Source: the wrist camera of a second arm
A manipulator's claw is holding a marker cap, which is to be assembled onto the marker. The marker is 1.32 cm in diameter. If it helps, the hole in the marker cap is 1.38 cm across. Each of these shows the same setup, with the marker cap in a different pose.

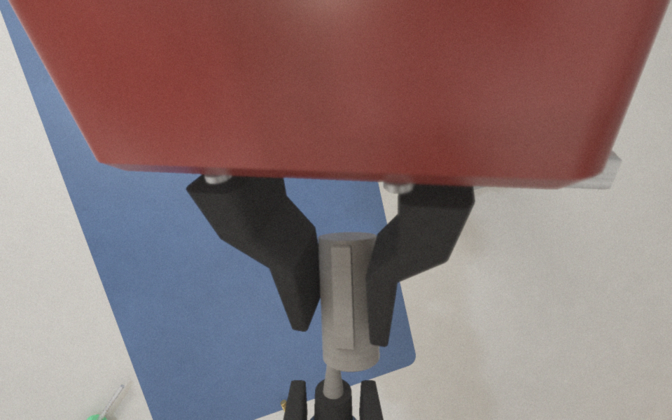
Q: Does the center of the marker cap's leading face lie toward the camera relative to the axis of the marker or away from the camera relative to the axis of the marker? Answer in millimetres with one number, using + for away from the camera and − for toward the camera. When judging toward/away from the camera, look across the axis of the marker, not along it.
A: -1.6

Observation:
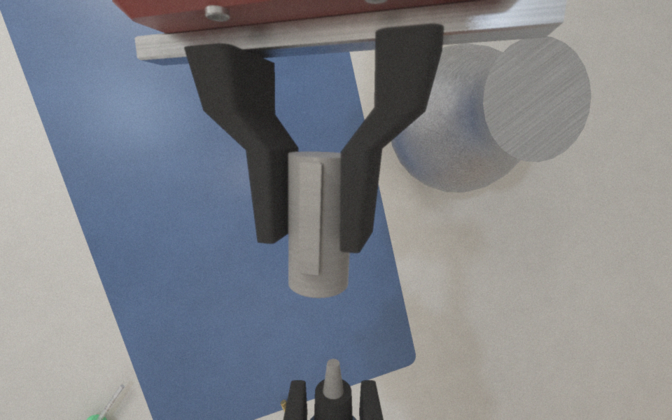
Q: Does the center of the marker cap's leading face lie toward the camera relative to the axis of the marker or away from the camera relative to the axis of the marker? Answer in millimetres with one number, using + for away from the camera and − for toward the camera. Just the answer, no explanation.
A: -0.9

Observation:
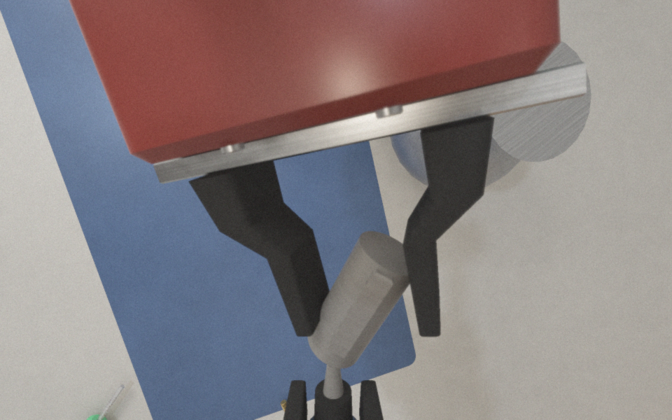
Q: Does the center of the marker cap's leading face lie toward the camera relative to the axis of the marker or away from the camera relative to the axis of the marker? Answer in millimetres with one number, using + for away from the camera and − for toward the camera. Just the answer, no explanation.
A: 0.2
